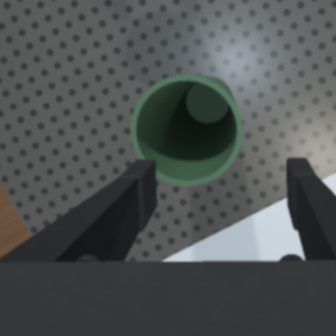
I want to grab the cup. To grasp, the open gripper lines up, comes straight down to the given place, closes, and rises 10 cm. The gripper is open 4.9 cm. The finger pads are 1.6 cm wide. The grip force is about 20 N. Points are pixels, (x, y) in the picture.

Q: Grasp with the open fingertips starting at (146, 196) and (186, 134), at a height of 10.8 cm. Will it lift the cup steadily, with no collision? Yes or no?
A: Yes
